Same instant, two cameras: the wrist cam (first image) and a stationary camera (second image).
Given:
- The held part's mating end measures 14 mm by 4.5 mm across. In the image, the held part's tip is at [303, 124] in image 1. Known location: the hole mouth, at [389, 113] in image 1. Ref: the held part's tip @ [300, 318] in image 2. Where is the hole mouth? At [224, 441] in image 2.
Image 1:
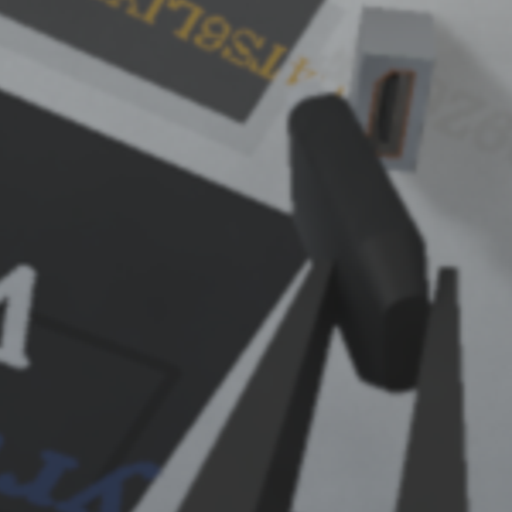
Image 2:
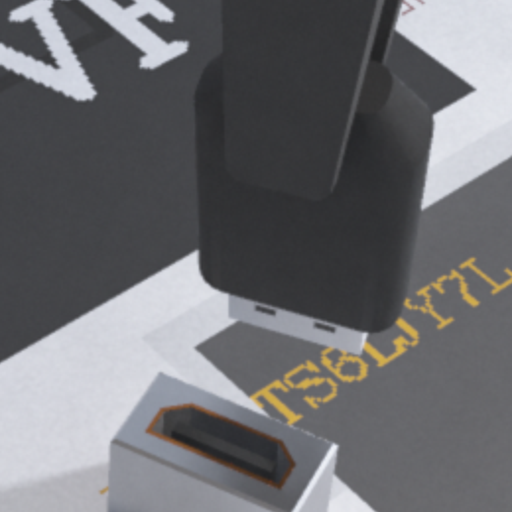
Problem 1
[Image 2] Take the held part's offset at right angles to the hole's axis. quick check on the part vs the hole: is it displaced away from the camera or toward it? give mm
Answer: away from the camera, 10.9 mm

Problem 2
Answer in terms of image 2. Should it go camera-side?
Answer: Yes.

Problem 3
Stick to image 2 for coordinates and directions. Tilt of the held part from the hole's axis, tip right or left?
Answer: right

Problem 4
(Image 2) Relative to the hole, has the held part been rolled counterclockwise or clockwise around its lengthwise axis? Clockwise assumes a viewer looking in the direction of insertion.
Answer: counterclockwise

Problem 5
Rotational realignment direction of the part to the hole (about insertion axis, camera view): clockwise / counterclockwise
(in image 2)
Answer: clockwise

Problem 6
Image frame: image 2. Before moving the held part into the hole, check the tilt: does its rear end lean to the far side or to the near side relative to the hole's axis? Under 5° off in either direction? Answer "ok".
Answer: near side

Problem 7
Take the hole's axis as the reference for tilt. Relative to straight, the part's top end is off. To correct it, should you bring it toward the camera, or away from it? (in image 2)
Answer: away
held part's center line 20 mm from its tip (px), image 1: [342, 207]
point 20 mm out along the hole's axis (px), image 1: [391, 199]
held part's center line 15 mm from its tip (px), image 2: [304, 248]
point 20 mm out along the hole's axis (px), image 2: [237, 306]
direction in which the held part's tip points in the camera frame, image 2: [0.02, 0.46, 0.89]
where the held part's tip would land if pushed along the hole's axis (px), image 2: [293, 368]
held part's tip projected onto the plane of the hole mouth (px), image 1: [306, 94]

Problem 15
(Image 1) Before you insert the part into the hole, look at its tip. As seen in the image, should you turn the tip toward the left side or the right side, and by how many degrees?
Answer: The right side, 17 degrees

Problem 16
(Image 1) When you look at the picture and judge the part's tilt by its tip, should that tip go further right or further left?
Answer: The tip should go further right.

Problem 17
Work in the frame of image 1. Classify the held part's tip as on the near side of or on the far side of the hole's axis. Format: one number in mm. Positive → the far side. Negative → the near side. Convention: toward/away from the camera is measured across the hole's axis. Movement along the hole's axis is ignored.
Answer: -3.3

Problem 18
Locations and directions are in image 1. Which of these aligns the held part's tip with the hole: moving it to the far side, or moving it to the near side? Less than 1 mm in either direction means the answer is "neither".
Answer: far side
